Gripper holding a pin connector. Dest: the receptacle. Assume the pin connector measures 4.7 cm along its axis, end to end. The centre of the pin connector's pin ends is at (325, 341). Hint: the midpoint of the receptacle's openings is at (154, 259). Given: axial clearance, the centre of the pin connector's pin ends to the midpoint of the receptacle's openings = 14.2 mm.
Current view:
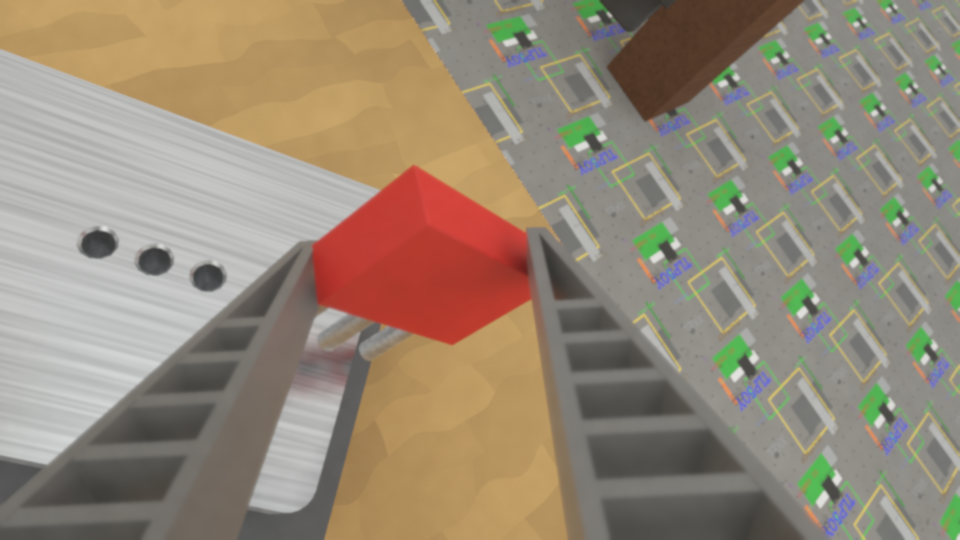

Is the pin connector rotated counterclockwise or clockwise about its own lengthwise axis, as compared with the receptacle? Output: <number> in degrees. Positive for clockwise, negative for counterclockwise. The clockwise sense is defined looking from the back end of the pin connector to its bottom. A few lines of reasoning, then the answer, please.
Across its bottom, its midline runs from (324, 332) to (326, 350)
Matched to the receptacle, that would run from (327, 333) to (324, 349)
So it's rolled about 16° counterclockwise
So: -16

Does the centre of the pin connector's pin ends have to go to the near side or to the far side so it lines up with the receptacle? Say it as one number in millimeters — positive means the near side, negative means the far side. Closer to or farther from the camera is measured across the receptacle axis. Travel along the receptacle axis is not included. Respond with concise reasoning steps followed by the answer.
Bottom at (325, 341), receptacle at (154, 259)
Gap along the axis ≈ 14.2 mm
Pushed straight in, it lands at (315, 356)
Its miss has a component of 83.4 px to the near side
Scale that way ≈ 4.08 px/mm
Offset = 83.4 / 4.08 = 20.4 mm
So: -20.4

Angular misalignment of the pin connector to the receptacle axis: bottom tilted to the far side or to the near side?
near side

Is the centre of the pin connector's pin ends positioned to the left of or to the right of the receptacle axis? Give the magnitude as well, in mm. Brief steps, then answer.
Bottom at (325, 341), receptacle at (154, 259)
Gap along the axis ≈ 14.2 mm
Pushed straight in, it lands at (315, 356)
Its miss has a component of 172.7 px right
Scale that way ≈ 4.58 px/mm
Offset = 172.7 / 4.58 = 37.7 mm
So: 37.7 mm right

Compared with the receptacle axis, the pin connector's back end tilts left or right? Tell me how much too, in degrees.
29 deg right

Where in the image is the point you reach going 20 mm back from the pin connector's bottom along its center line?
(388, 299)

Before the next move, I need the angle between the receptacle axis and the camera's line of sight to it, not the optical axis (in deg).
23
